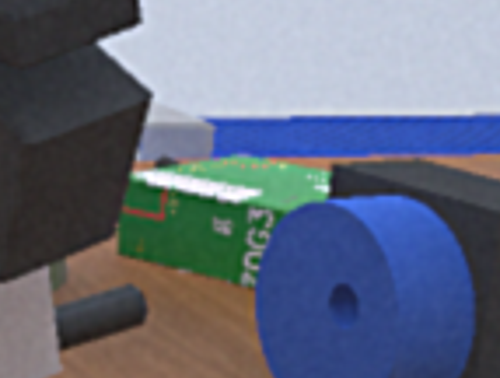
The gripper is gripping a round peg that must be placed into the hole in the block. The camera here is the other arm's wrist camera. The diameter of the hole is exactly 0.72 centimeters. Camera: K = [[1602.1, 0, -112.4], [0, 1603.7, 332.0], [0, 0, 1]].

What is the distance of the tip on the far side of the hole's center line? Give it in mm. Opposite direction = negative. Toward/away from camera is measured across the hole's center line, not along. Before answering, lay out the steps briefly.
Tip at (140, 303), hole at (343, 305)
Gap along the axis ≈ 36.3 mm
Pushed straight in, it lands at (334, 284)
Its miss has a component of 6.8 px further from the camera
Scale that way ≈ 4.11 px/mm
Offset = 6.8 / 4.11 = 1.7 mm
=> 1.7
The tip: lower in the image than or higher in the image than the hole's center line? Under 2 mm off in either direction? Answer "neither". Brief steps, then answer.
Tip at (140, 303), hole at (343, 305)
Gap along the axis ≈ 36.3 mm
Pushed straight in, it lands at (334, 284)
Its miss has a component of 21.7 px toward the top of the picture
Scale that way ≈ 6.31 px/mm
Offset = 21.7 / 6.31 = 3.4 mm
=> higher
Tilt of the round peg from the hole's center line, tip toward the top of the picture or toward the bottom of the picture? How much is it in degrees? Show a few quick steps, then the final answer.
Tip at (140, 303)
10 mm back along its center line: (80, 321)
If it were straight, that would be at (82, 308)
The difference has a component of 13.0 px toward the bottom of the picture
At about 6.75 px/mm, that's 13.0 / 6.75 = 1.9 mm
Its tail end leans asin(1.9 / 10) = 11° that way, so its tip points toward the top of the picture
=> 11 deg up
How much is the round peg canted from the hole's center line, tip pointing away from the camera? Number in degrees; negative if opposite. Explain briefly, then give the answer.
Tip at (140, 303)
10 mm back along its center line: (80, 321)
If it were straight, that would be at (82, 308)
The difference has a component of 4.6 px further from the camera
At about 3.4 px/mm, that's 4.6 / 3.4 = 1.4 mm
Its tail end leans asin(1.4 / 10) = 8° that way, so its tip points nearer to the camera
=> -8
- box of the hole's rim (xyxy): [328, 283, 358, 328]
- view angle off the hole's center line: 51 deg
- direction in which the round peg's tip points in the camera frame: [0.92, -0.28, 0.26]
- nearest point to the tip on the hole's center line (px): (148, 325)
